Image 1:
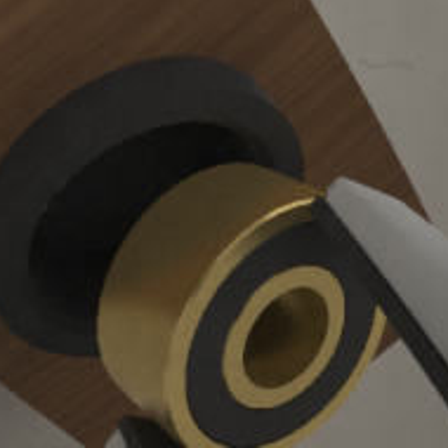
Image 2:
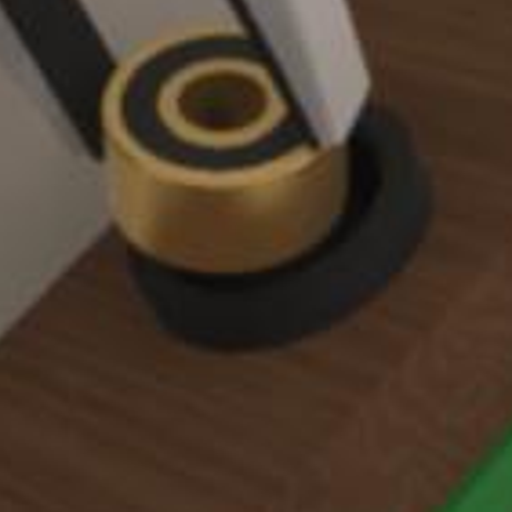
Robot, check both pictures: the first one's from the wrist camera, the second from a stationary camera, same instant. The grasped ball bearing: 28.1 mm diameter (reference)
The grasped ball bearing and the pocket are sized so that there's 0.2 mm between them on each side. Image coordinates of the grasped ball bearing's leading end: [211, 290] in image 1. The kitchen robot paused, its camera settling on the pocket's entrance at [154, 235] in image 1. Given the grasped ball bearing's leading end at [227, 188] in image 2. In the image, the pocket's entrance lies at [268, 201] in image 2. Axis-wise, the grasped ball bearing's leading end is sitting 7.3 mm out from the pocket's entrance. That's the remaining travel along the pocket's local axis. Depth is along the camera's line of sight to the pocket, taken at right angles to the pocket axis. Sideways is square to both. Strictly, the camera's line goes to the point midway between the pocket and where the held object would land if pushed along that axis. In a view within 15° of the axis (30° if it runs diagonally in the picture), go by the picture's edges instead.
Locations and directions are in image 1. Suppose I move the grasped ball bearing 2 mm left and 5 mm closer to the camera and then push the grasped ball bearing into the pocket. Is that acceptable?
Not yet. Tilt the grasped ball bearing's back end 16 deg left and 15 deg farther from the camera, pivoting on its leading end. Then make that move, and guide it straight in.
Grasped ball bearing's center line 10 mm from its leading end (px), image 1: [264, 324]
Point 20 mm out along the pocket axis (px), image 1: [227, 367]
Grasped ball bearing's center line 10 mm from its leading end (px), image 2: [224, 126]
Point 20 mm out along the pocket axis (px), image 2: [200, 81]
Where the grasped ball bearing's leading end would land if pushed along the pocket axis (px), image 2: [252, 231]
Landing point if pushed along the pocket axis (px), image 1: [185, 246]
